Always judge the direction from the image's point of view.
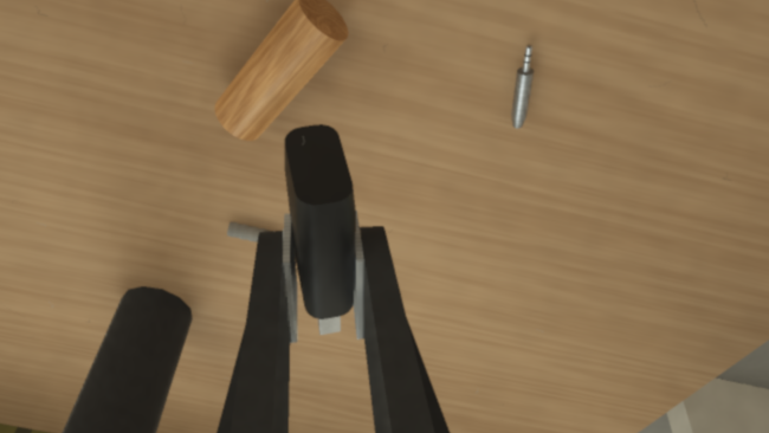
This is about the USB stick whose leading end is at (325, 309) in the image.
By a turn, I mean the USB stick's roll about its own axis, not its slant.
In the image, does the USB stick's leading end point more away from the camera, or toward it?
away

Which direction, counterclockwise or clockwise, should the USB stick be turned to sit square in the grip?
clockwise
